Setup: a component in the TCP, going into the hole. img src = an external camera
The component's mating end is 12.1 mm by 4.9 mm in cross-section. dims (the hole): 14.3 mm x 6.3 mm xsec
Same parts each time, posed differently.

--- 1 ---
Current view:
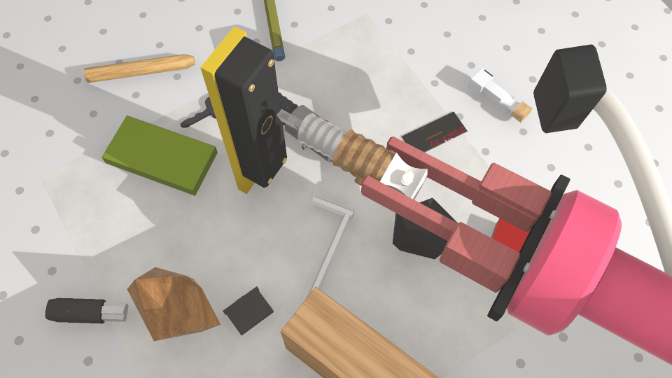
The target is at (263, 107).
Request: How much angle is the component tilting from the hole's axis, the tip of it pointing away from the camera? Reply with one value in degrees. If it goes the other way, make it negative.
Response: 0

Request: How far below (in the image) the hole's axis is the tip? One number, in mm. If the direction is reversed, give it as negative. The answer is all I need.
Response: -1.0

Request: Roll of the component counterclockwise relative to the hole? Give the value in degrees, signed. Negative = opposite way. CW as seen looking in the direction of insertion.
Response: +16

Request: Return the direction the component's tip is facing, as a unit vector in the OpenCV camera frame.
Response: [-0.86, -0.47, 0.21]

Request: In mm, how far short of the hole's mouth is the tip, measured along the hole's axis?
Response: 9.4 mm

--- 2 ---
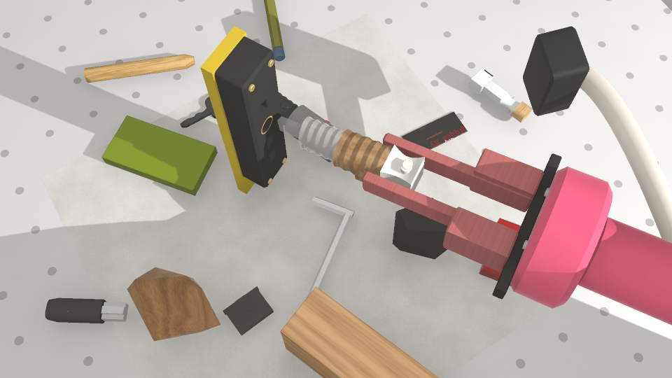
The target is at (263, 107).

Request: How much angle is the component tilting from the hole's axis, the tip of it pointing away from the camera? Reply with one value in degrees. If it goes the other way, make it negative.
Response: +2

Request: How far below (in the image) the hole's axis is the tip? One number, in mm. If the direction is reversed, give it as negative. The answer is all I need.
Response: +3.3

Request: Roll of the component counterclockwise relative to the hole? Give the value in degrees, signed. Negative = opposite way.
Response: +1

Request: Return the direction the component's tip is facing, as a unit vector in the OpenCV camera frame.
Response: [-0.89, -0.38, 0.25]

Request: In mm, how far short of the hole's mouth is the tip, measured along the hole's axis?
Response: 4.9 mm
